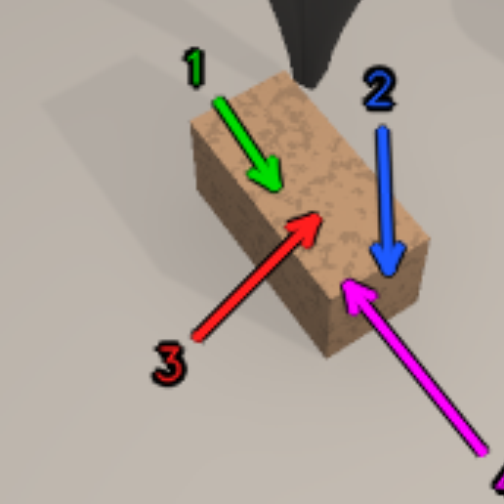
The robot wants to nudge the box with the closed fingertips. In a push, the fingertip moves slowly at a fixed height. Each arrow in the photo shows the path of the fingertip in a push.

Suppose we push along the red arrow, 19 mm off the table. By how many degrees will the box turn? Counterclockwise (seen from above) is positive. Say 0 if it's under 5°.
25
